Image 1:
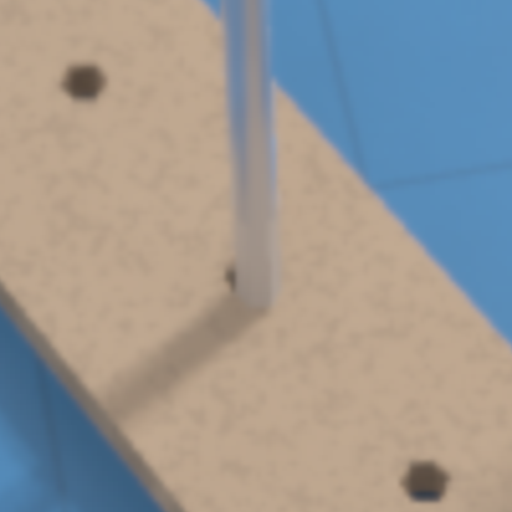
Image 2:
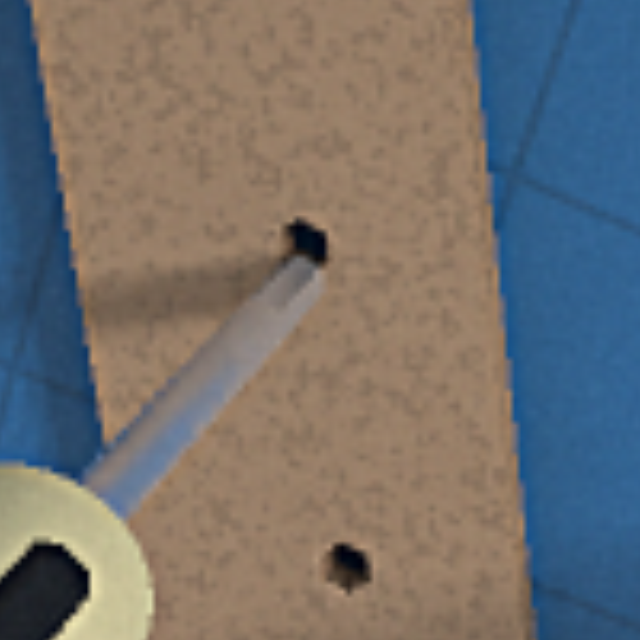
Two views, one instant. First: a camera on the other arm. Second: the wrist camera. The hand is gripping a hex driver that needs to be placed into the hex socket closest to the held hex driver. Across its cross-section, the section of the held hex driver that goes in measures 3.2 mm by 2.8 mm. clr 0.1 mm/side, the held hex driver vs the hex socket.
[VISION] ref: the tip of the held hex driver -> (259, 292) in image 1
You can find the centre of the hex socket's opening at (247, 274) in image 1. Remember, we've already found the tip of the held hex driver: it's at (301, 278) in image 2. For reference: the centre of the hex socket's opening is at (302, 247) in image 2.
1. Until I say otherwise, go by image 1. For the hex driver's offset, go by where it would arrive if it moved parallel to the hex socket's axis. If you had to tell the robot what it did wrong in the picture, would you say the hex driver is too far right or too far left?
I'd say it's too far right.
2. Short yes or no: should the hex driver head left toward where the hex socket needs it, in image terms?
Yes
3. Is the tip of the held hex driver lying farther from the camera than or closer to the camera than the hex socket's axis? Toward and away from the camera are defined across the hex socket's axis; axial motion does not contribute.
closer
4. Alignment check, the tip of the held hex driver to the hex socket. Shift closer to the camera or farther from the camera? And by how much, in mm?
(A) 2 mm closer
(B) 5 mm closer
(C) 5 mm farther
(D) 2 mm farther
D
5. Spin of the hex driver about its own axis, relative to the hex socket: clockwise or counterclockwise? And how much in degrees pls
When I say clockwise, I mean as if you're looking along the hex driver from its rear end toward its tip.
Unclear from this view: probably between 7° clockwise and 25° counterclockwise. A closer look or another angle would help.
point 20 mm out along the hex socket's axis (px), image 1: (238, 96)
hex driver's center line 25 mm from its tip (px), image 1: (247, 70)
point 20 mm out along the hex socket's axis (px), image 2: (213, 343)
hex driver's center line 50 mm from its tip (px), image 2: (38, 570)
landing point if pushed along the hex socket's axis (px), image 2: (301, 277)
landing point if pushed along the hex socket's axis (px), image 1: (259, 294)
